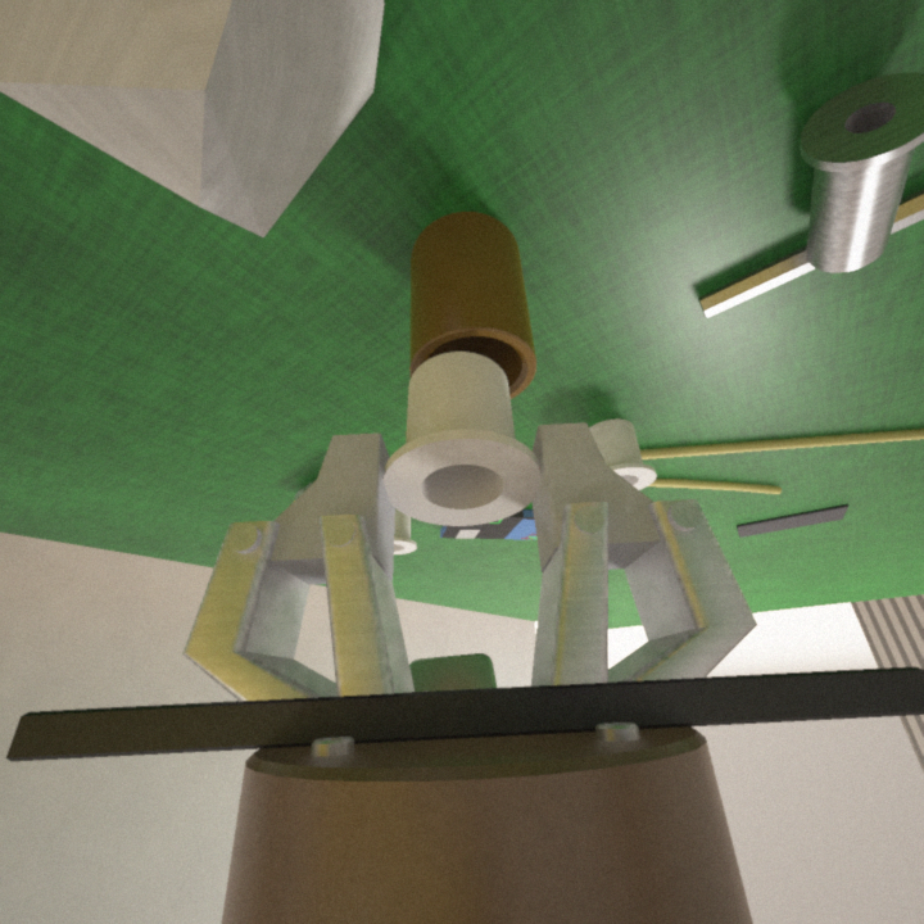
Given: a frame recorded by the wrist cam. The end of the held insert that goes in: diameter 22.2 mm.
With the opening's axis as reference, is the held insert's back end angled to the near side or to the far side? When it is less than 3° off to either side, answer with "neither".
Near side

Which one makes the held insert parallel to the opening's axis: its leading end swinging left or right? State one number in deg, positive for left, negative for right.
0

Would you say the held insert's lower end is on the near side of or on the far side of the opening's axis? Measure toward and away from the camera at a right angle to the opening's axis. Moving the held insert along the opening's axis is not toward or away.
Near side

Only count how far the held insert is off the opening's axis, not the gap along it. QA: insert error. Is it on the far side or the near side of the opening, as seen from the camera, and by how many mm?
Near side, 2 mm
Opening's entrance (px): (473, 374)
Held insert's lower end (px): (458, 390)
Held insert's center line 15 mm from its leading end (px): (460, 443)
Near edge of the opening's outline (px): (472, 340)
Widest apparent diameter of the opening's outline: 99 px
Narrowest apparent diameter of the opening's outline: 62 px
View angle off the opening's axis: 52°
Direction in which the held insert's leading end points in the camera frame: [-0.03, -0.81, 0.59]
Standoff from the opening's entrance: 6 mm
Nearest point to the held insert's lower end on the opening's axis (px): (474, 395)
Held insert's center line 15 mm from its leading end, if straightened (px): (461, 449)
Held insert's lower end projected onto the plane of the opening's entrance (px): (457, 370)
